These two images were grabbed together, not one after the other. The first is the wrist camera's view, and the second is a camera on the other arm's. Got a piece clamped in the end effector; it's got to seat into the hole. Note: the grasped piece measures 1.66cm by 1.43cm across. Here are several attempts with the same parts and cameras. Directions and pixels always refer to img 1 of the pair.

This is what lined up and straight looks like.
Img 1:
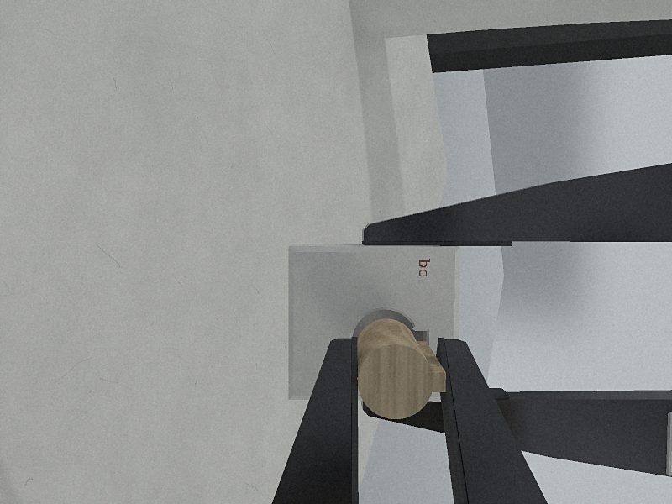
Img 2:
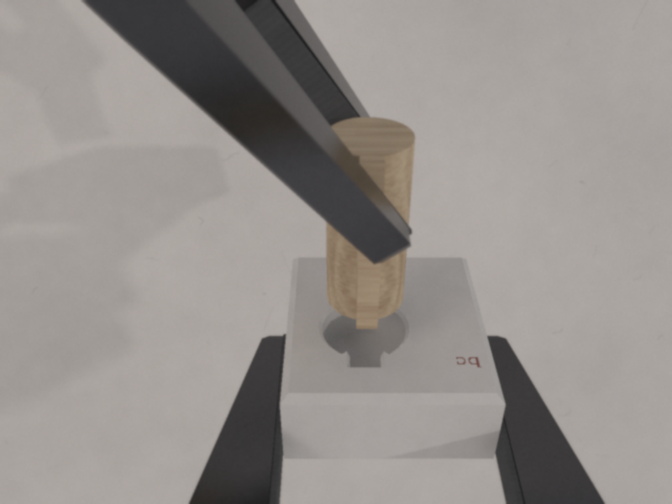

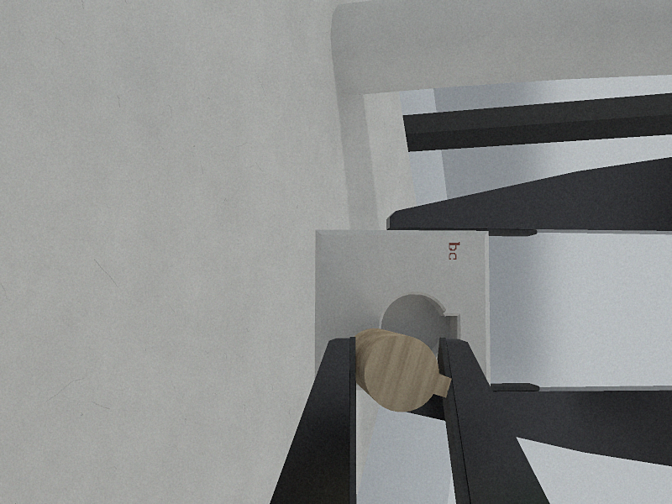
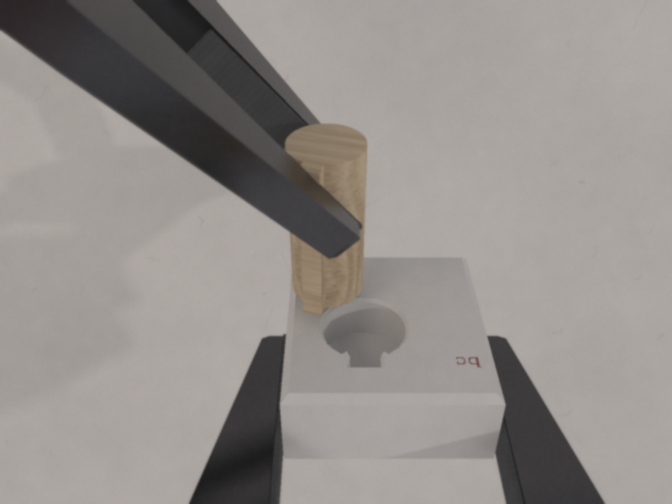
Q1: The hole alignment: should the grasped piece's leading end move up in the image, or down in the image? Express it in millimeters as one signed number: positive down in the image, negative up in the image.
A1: -7.1

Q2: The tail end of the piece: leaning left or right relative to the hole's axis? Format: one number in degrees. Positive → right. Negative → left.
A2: 4

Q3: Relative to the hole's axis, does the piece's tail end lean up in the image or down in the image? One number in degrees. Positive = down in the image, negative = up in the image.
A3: 0

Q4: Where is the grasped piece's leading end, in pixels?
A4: [374, 358]

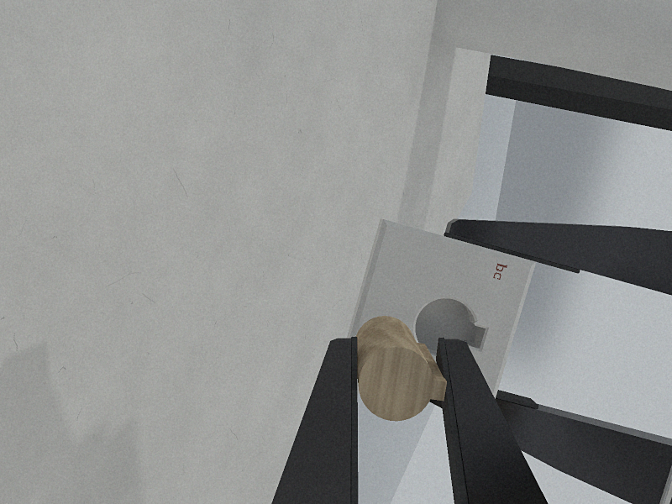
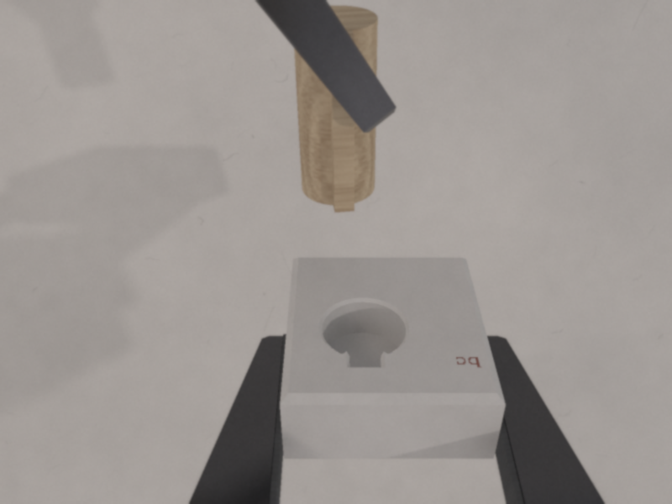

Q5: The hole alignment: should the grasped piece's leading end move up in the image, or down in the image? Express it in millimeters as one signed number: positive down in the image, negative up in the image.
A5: -0.2

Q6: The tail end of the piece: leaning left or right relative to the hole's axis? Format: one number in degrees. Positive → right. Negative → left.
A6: 1

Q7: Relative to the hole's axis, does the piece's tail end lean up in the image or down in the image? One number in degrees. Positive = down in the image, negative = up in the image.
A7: 1

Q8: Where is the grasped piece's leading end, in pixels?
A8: [384, 345]

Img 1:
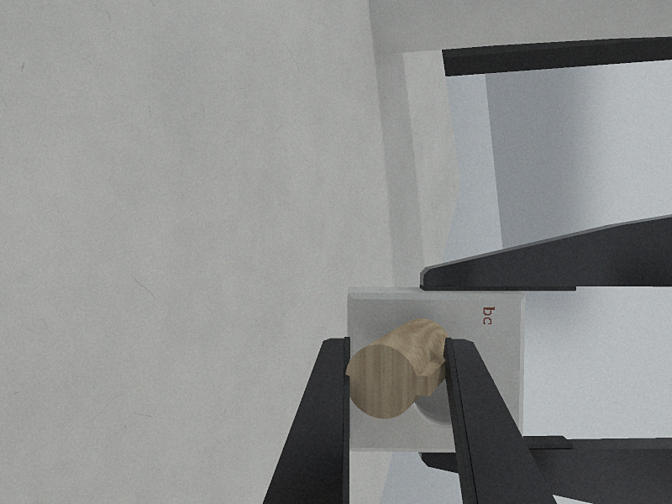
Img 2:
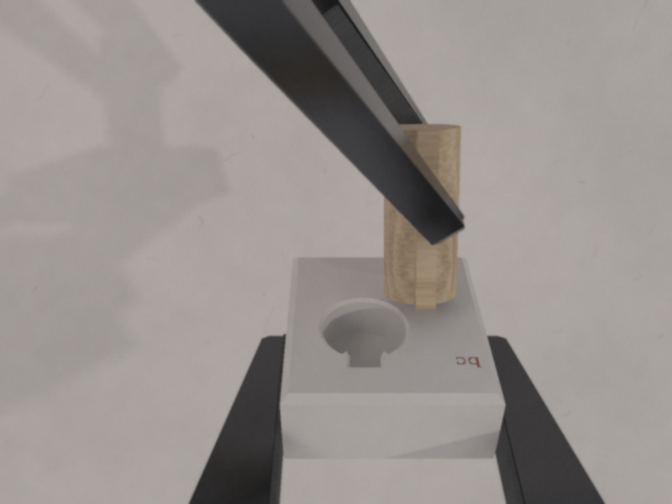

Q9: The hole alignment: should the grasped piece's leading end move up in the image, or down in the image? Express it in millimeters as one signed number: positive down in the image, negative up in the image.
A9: 11.3

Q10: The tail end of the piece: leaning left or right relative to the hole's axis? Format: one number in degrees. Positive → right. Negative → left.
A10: -20

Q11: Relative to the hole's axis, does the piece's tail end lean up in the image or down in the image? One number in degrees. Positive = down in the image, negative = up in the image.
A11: 1

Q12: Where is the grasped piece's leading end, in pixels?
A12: [422, 348]
